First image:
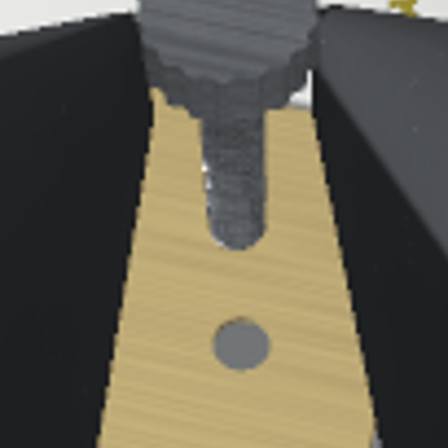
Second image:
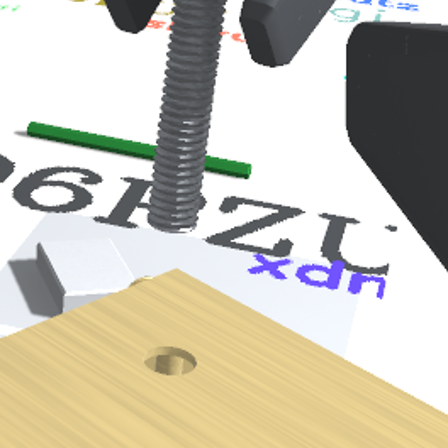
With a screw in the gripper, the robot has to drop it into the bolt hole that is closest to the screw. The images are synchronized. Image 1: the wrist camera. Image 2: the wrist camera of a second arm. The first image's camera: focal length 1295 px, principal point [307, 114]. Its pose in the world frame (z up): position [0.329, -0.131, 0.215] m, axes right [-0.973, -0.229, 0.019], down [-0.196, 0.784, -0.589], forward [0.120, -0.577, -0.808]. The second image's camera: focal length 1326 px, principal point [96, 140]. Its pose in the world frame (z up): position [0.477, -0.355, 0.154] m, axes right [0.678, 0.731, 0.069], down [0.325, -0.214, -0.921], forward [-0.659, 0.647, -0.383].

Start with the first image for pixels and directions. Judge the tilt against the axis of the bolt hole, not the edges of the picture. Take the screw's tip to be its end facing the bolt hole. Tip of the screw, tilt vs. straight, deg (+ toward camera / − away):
-3°
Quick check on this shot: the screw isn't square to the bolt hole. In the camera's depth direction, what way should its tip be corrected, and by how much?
Toward the camera, 3°
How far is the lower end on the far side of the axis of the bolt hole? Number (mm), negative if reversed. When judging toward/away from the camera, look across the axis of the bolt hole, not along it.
+4.4
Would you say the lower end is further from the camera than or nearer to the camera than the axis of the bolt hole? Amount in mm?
further, 4.4 mm
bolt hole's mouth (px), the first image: [241, 343]
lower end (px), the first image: [237, 225]
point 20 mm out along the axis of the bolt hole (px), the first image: [238, 278]
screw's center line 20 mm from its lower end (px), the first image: [234, 148]
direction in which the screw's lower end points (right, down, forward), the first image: [-0.02, 0.54, 0.84]
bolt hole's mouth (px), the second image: [169, 360]
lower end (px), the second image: [171, 223]
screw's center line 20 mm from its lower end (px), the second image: [187, 100]
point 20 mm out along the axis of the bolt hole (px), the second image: [181, 252]
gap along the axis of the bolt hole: 26.6 mm
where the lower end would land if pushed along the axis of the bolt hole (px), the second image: [156, 372]
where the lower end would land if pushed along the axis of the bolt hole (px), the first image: [241, 317]
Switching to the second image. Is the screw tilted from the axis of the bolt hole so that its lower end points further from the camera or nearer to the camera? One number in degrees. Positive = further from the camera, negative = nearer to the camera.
-3
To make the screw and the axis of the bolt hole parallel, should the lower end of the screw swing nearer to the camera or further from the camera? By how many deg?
further, 3°
